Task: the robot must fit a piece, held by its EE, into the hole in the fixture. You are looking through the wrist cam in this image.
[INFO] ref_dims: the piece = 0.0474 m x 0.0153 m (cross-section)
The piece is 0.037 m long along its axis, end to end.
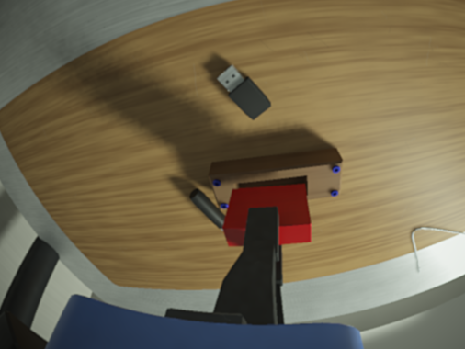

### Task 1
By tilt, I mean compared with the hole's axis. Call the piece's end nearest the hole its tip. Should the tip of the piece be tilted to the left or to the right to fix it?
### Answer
The tip should be tilted to the left.
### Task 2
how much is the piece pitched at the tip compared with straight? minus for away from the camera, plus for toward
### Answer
-5°
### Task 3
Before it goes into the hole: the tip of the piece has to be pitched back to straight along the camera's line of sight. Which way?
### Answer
Toward the lens
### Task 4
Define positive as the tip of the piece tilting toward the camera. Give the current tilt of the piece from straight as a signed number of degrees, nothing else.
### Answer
-5
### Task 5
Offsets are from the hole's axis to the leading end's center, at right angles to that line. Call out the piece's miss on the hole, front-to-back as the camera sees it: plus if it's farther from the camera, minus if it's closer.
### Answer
-4.4 mm
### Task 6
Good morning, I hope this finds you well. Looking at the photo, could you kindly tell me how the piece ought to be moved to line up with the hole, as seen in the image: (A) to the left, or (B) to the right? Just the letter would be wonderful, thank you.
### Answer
B
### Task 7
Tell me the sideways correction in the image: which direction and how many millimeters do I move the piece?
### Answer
Right, 1.9 mm
